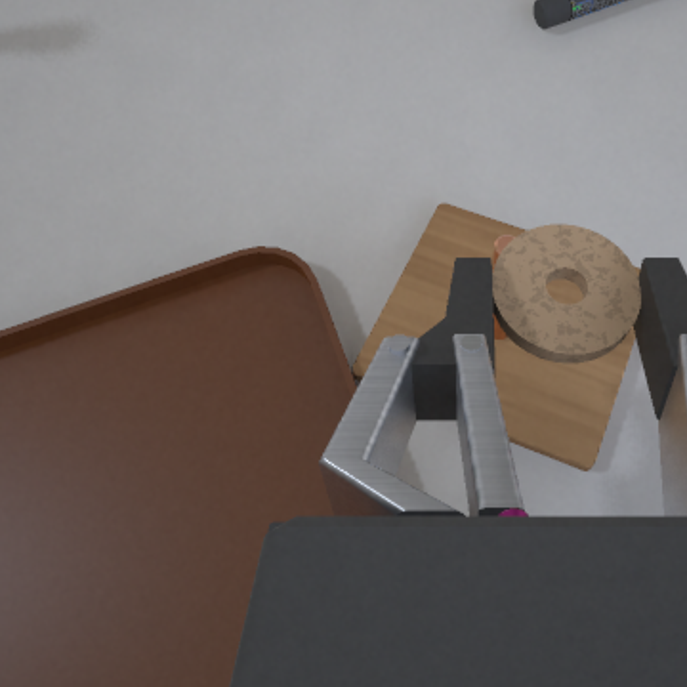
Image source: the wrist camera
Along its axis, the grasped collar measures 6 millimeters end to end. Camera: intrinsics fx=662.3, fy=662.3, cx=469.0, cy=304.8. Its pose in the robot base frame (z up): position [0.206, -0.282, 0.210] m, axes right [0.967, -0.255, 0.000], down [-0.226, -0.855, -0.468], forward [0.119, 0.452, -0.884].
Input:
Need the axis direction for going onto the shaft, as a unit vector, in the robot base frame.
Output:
[0.00, 0.00, -1.00]
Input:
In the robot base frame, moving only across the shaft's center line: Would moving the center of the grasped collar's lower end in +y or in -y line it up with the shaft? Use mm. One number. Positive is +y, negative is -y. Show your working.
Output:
Move right ≈ -16.5 mm, along [0.90, -0.43, 0.00]
Move away from the camera ≈ 14.0 mm, along [0.43, 0.90, 0.00]
y: -16.5 × -0.43 + 14.0 × 0.9 = 19.7 mm
Answer: +19.7
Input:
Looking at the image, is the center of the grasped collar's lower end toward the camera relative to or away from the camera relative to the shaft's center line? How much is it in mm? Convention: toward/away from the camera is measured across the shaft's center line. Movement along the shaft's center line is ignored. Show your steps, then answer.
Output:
Lower end at [562, 296], shaft at [507, 243]
Gap along the axis ≈ 1.2 mm
Pushed straight on, it lands at [562, 299]
Its miss has a component of 45.7 px toward the camera
Scale that way ≈ 3.27 px/mm
Offset = 45.7 / 3.27 = 14.0 mm
Answer: toward, 14.0 mm
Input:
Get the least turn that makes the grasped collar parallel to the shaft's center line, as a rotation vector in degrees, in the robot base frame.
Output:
[0, -3, 0]
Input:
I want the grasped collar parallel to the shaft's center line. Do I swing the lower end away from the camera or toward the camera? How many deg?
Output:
away, 1°
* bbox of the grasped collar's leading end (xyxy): [490, 236, 634, 363]
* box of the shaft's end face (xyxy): [497, 235, 516, 252]
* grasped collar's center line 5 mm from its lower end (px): [566, 287]
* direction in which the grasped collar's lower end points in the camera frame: [-0.05, 0.48, 0.88]
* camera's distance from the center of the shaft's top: 17.8 cm
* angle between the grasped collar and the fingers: 73°
